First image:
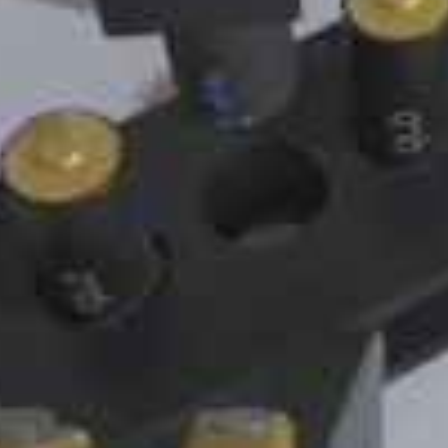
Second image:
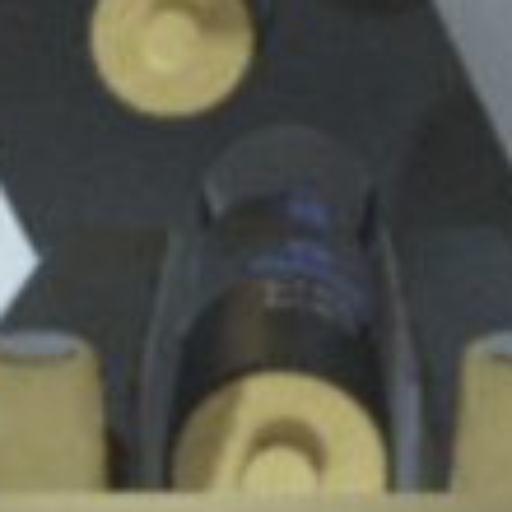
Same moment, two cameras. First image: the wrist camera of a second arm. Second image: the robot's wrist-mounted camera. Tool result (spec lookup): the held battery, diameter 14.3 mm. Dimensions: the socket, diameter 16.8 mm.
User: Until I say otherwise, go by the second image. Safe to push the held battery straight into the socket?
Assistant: Yes. It's lined up and straight, so push it straight in.
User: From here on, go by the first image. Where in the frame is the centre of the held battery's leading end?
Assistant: x=237, y=81
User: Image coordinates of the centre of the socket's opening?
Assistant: x=261, y=192
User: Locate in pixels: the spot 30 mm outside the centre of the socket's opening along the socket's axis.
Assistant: x=227, y=32
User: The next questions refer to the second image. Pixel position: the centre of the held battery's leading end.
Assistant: x=279, y=274
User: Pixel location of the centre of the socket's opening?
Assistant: x=288, y=213
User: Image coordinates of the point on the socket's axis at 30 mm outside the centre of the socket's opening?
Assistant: x=289, y=296
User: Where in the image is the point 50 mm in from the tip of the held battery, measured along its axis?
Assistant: x=279, y=476
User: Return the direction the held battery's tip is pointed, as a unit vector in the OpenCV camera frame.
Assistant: [0.00, -0.16, 0.99]
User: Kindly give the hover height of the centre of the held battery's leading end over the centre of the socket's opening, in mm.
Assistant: 22.6 mm
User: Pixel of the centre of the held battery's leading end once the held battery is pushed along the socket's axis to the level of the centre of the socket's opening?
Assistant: x=279, y=214
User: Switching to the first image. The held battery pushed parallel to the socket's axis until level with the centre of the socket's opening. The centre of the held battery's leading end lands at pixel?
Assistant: x=262, y=198
